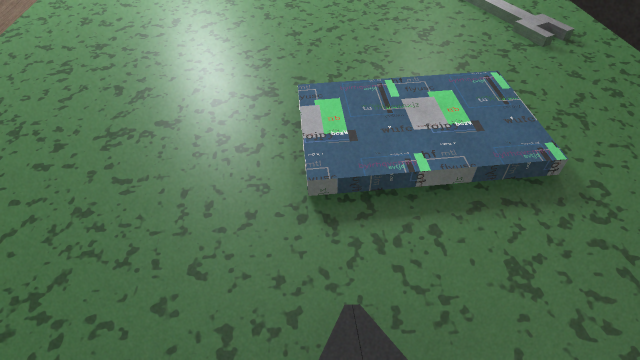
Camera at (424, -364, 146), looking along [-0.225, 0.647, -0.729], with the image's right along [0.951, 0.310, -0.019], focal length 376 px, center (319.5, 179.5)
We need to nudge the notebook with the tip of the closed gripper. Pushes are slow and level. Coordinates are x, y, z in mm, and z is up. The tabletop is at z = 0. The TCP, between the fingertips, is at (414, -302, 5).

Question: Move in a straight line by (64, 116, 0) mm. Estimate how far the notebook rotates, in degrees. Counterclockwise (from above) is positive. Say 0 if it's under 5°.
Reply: 12

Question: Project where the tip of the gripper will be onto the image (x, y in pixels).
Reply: (519, 149)
